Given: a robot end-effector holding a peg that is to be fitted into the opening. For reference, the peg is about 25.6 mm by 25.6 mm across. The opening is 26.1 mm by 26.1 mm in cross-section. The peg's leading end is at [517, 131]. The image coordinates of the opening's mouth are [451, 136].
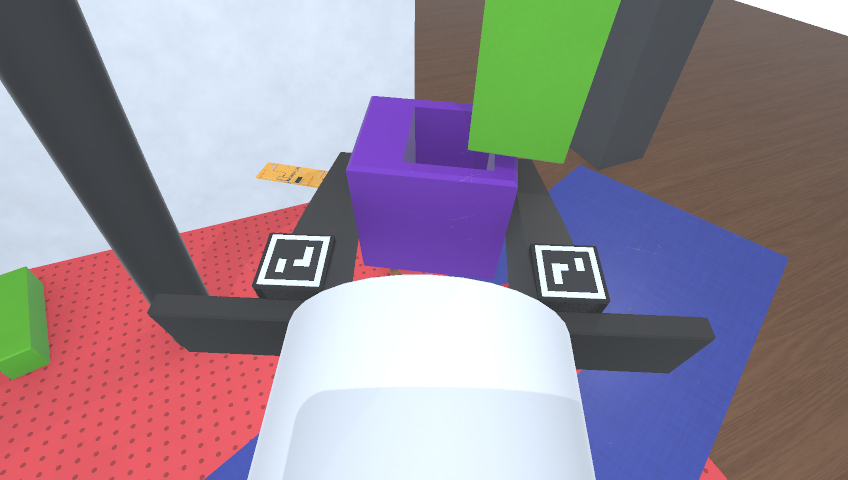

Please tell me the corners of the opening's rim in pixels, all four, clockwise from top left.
[414, 106], [496, 113], [494, 170], [402, 161]
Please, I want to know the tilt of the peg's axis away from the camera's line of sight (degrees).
55 degrees
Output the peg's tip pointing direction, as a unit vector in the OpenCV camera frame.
[-0.02, 0.64, 0.77]
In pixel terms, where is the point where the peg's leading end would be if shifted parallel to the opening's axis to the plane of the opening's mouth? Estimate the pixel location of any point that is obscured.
[514, 142]
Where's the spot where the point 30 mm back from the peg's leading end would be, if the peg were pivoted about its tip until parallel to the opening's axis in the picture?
[541, 27]
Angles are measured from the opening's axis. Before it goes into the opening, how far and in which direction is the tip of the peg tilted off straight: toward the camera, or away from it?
2° toward the camera
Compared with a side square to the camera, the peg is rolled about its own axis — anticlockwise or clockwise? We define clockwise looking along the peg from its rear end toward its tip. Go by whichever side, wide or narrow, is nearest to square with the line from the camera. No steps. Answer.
anticlockwise
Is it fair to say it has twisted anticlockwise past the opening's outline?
No
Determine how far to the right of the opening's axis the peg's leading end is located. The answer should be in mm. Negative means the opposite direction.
18.8
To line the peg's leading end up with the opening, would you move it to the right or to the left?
left
